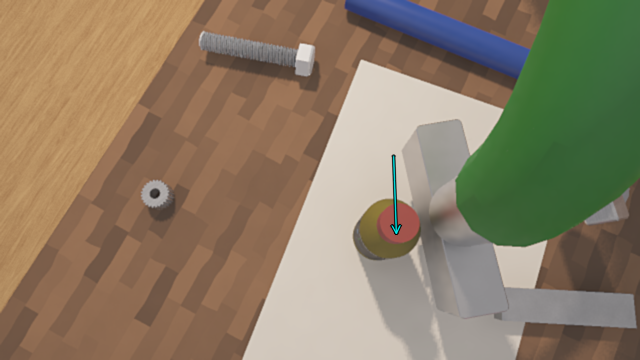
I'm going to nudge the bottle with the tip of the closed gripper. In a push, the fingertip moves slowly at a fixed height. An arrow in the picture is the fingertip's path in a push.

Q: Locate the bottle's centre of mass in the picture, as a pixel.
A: (384, 231)

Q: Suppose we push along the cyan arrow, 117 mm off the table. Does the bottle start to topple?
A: Yes
